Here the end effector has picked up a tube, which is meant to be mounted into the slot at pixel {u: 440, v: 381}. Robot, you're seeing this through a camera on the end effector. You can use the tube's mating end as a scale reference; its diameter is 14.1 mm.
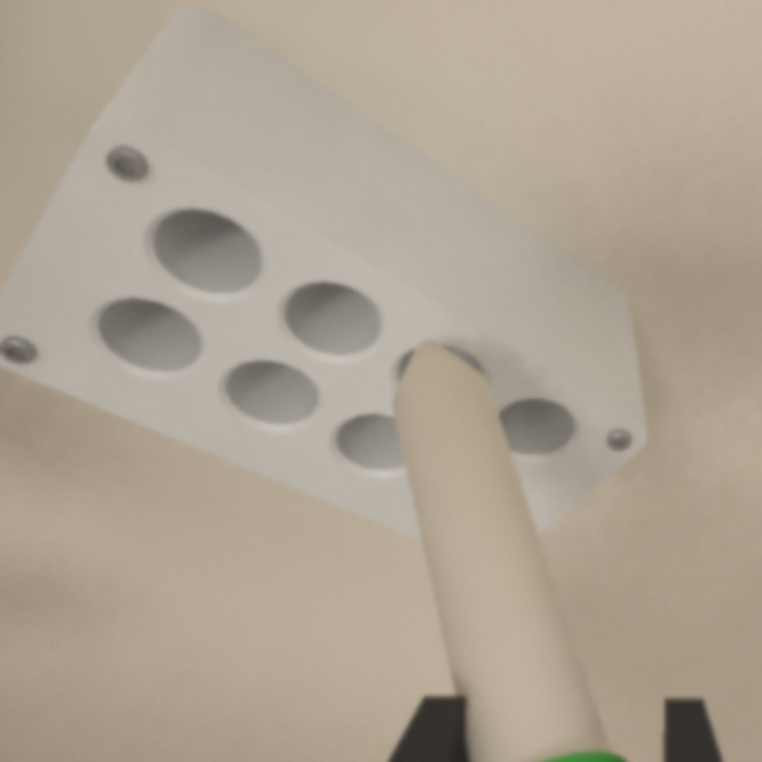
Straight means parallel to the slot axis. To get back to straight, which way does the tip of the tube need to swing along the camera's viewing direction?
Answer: Toward the camera
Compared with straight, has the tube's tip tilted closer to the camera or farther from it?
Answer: Farther from the camera.
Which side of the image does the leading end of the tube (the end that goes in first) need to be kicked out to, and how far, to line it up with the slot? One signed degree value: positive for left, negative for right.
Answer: -13°
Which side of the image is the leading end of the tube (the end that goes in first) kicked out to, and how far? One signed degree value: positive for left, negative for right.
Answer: 13°
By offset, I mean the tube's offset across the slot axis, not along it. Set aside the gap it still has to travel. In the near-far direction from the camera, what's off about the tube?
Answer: It's too near the camera.
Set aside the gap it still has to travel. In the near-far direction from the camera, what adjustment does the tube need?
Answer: Move it farther from the camera.
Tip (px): [427, 348]
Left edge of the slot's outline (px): [396, 376]
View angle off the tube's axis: 38°
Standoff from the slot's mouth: 7.6 mm
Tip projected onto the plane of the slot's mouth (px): [431, 318]
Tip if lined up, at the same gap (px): [437, 411]
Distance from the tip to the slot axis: 13.6 mm
